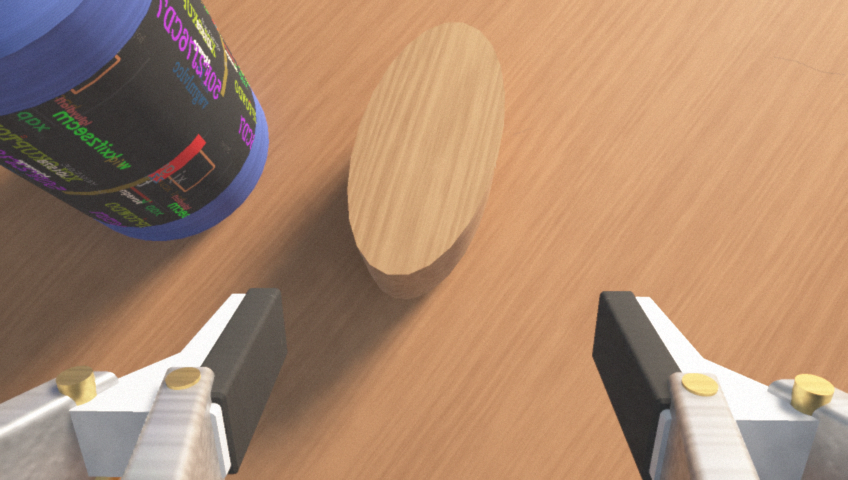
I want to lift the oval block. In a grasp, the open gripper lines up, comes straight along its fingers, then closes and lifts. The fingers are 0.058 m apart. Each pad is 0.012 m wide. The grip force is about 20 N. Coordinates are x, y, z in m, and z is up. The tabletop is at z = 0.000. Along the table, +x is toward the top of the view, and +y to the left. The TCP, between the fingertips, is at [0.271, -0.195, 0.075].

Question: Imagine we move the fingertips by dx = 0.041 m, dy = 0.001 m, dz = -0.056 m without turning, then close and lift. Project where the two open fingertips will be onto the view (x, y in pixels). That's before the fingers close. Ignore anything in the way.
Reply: [337, 213] and [532, 214]

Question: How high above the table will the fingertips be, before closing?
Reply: 0.020 m

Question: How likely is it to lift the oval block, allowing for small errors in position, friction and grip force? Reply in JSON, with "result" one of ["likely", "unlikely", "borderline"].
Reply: {"result": "likely"}
